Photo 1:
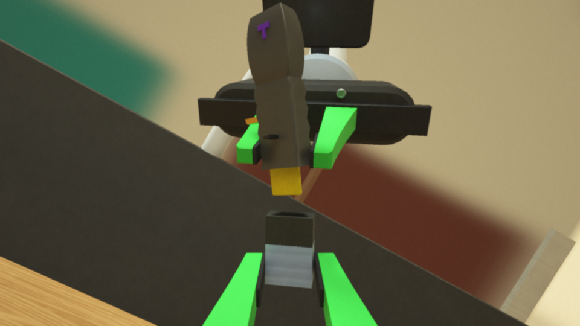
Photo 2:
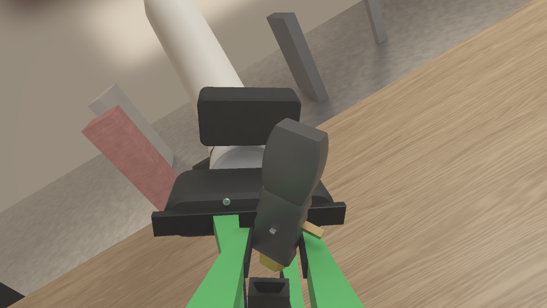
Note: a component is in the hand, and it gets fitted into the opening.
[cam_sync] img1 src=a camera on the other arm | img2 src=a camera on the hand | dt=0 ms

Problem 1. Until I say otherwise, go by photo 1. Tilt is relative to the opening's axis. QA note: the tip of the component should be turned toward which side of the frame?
Left
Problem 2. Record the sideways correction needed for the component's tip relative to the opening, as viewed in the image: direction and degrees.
Left, 6.6°
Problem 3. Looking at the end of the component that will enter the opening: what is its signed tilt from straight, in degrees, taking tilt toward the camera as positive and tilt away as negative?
4.9°
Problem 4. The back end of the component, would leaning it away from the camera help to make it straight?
No
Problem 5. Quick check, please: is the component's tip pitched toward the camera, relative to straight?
Yes
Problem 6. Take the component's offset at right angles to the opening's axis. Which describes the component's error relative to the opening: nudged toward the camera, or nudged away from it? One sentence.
It's nudged toward the camera.
